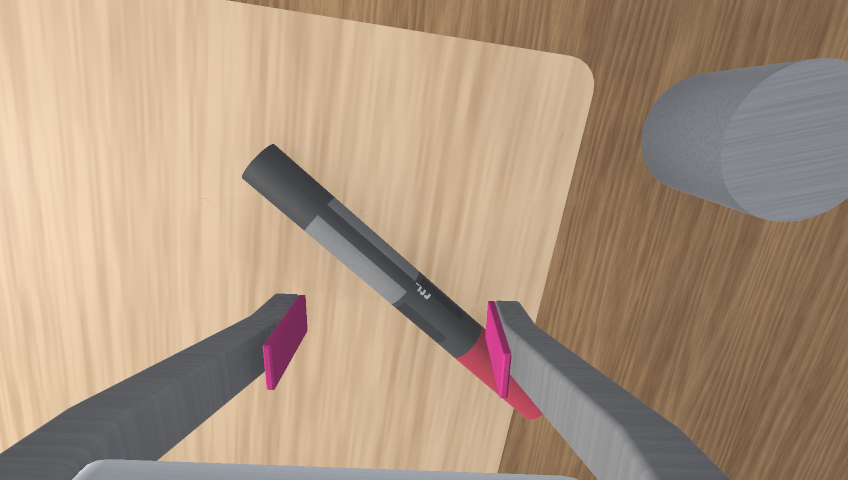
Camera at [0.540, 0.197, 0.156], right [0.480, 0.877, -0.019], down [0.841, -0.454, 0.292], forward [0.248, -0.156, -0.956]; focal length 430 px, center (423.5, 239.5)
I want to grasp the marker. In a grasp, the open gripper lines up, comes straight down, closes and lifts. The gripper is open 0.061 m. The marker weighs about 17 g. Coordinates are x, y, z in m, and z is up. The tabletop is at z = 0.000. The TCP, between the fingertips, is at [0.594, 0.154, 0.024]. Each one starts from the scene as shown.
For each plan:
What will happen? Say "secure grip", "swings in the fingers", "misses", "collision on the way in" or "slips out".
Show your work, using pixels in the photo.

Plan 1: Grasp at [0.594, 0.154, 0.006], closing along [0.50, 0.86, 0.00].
Open fingertips: [320, 291] and [480, 296]
Their height above the table: 0.006 m
Way in: clear.
The fingers overlap it by 0.010 m from their tips.
Width at the pads: 0.035 m
Once gripped, the pads press on it head-on.
Weight: about 17 g
Center of mass: [409, 291], 0.003 m horizontally from the middle of where it's gripped
The pads can hold that.
Answer: secure grip

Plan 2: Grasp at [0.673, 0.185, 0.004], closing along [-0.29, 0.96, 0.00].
Open fingertips: [504, 456] and [616, 370]
Their height above the table: 0.004 m
Way in: clear.
Between the pads: nothing. They close 0.007 m to the side of it.
Answer: misses

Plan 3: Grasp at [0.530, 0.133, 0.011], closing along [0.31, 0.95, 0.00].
Open fingertips: [168, 192] and [340, 159]
Their height above the table: 0.011 m
Way in: clear.
The fingers overlap it by 0.005 m from their tips.
They meet a corner or a slope.
That's too steep for friction to hold.
Answer: slips out
